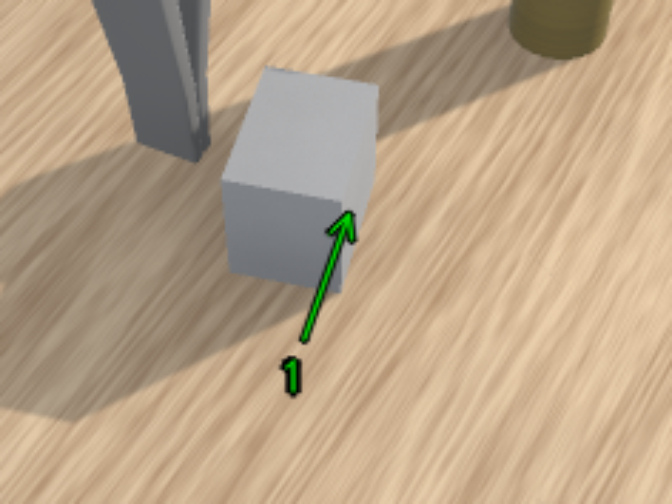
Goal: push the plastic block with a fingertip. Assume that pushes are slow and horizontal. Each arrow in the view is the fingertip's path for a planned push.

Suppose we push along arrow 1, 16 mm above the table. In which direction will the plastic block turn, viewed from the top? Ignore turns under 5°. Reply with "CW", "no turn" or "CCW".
CCW
